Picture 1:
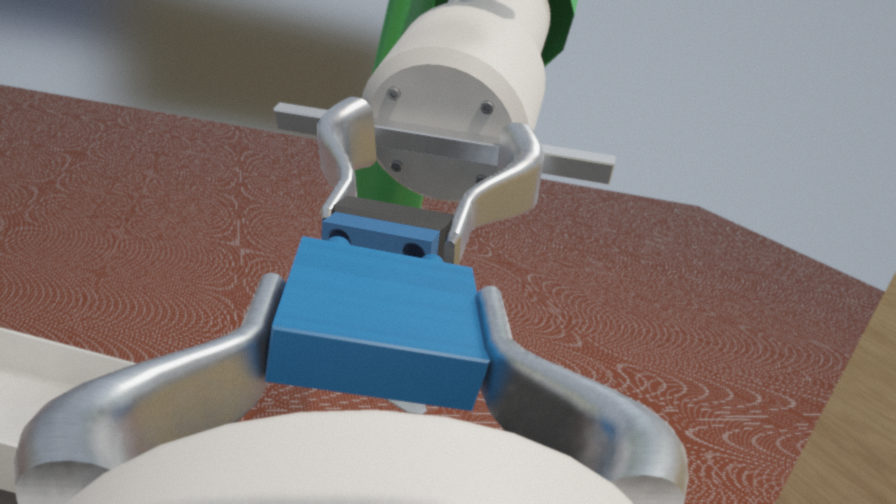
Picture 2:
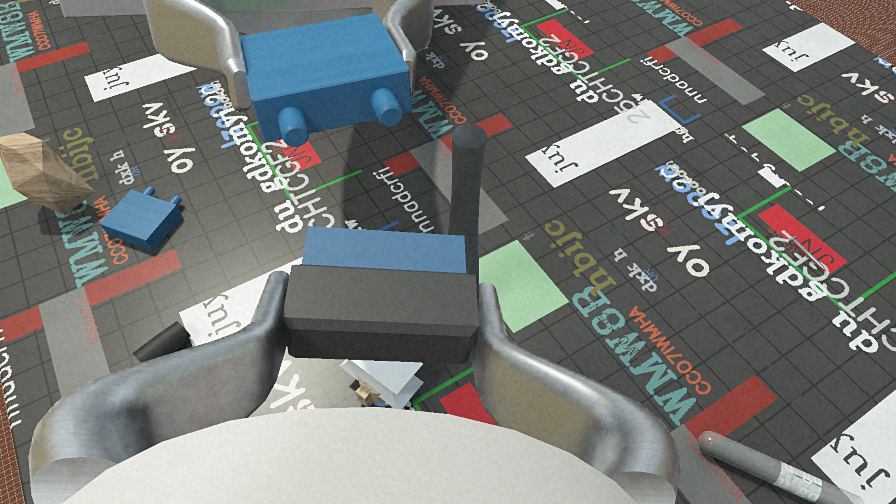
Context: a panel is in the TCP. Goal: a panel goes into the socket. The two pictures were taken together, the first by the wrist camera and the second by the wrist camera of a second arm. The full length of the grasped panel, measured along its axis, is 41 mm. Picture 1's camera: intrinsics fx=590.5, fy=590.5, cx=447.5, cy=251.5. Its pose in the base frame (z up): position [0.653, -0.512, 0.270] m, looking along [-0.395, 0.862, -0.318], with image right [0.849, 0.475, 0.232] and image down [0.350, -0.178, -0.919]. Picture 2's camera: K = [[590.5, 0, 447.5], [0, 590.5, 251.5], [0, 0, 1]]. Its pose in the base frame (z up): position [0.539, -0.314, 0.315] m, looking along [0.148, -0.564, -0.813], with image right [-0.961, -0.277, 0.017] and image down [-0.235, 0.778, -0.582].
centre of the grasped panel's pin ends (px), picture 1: (385, 255)
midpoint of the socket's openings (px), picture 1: (374, 248)
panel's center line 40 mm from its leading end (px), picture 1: (377, 369)
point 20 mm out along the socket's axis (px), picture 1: (348, 274)
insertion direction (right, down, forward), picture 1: [0.21, -0.33, 0.92]
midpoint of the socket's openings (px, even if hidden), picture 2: (386, 246)
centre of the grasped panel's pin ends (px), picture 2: (344, 127)
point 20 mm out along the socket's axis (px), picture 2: (389, 180)
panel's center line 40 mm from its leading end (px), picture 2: (313, 46)
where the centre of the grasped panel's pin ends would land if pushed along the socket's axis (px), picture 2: (333, 212)
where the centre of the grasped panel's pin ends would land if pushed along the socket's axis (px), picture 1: (415, 222)
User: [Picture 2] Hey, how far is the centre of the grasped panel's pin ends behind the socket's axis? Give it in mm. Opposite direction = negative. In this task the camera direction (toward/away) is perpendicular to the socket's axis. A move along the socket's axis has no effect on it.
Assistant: -9.0
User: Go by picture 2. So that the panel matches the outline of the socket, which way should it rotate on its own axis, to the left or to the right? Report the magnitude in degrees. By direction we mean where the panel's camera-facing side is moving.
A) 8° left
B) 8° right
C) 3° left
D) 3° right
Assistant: B
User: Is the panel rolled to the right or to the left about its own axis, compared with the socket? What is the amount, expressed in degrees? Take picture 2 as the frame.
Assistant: left, 8°
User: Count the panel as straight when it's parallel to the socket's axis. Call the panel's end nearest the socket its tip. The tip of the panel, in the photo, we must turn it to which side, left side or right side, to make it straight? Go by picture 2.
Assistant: left
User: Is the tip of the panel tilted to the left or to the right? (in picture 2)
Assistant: The tip is tilted to the right.
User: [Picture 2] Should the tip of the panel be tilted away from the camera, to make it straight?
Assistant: Yes
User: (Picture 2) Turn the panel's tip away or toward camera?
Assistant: away
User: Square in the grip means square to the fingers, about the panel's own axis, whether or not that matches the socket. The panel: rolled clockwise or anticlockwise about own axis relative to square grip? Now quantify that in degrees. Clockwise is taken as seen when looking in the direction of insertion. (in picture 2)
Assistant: clockwise, 8°
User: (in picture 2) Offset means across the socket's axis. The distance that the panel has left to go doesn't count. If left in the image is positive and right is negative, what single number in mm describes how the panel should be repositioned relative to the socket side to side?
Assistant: -11.1 mm
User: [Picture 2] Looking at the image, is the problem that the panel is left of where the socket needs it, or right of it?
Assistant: It's left of it.
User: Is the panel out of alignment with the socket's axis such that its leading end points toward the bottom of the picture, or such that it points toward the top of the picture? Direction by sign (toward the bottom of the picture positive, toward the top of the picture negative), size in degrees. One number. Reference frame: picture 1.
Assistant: -9
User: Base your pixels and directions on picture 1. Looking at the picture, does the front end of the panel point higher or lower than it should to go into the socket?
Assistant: higher
